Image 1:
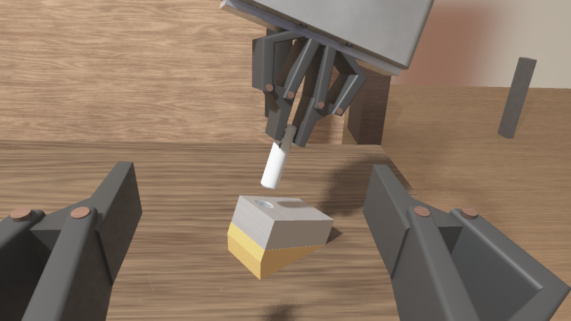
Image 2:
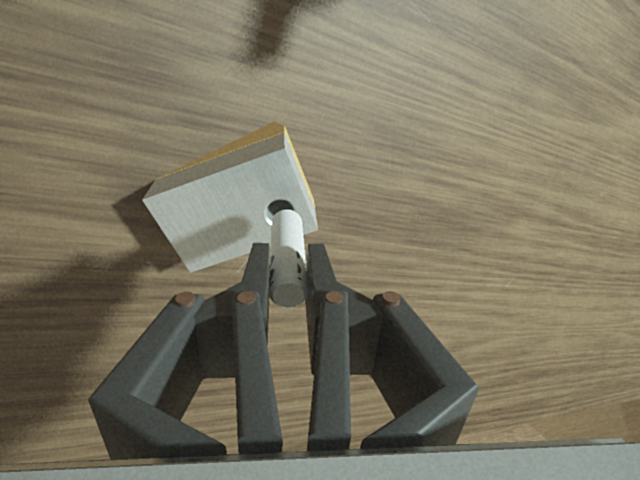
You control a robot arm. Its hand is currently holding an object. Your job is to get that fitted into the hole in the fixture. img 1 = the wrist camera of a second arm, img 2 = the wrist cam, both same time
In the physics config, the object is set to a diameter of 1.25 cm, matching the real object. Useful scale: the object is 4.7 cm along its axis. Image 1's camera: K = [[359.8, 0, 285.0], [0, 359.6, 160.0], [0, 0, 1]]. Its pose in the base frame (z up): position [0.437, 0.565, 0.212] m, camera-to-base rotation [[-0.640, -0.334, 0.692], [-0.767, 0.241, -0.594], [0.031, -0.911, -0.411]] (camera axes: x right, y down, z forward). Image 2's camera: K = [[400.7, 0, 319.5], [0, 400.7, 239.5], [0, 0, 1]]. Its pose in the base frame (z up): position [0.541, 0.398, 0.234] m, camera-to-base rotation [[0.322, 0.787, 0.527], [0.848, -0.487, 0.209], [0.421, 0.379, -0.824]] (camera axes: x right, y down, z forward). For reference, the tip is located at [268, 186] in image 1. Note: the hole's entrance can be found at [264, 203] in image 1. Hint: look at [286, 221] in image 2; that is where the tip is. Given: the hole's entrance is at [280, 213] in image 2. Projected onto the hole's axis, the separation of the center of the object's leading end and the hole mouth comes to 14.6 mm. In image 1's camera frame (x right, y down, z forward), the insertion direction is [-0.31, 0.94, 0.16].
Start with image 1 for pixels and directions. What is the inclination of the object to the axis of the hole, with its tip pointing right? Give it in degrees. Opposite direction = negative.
0.1
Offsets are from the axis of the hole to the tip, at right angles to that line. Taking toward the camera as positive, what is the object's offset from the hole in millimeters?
4.6 mm
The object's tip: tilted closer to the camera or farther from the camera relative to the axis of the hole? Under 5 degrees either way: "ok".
ok
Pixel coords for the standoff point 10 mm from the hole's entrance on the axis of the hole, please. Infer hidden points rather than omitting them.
[268, 191]
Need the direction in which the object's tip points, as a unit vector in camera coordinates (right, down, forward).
[-0.31, 0.94, 0.16]
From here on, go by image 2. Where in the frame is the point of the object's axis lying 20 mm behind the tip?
[287, 248]
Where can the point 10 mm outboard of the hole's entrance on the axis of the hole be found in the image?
[280, 224]
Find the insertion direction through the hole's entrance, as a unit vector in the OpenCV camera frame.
[-0.08, -0.53, 0.84]
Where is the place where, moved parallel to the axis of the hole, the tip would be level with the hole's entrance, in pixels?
[286, 205]
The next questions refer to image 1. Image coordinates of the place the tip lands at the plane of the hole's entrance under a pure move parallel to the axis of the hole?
[262, 205]
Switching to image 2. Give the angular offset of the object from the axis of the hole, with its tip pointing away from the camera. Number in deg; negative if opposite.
0.0
